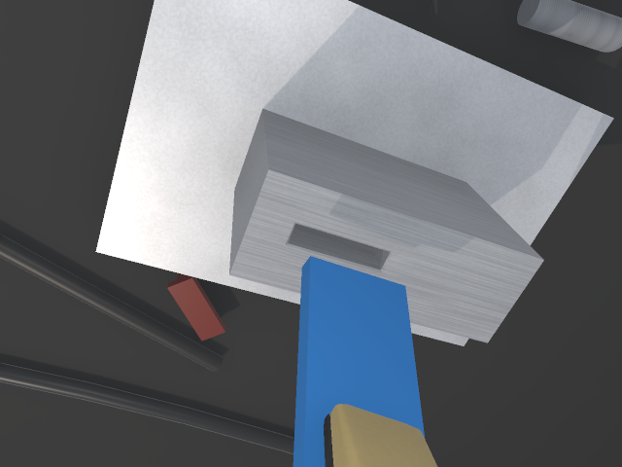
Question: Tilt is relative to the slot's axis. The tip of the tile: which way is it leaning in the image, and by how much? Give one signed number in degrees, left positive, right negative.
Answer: -13°

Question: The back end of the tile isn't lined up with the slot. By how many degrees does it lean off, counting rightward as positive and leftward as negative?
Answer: -13°

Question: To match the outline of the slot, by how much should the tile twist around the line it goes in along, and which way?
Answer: Anticlockwise, 3°.

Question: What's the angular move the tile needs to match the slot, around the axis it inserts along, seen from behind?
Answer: 3 degrees counterclockwise

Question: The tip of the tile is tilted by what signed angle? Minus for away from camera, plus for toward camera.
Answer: +17°

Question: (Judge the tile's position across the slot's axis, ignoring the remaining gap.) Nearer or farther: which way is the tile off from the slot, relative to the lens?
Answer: Farther

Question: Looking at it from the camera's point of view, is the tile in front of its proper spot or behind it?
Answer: behind

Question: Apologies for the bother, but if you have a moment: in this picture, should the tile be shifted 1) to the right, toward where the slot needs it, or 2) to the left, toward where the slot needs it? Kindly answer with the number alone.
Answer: 2
